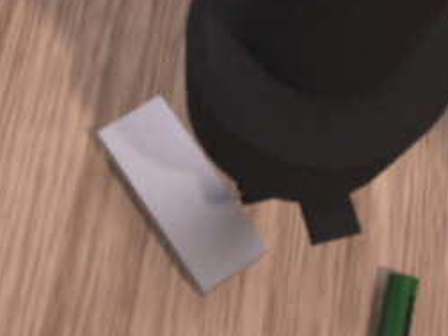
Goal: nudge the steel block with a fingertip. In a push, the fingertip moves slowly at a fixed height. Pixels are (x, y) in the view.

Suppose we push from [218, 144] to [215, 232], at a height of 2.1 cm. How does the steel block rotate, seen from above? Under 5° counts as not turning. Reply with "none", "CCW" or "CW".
CW
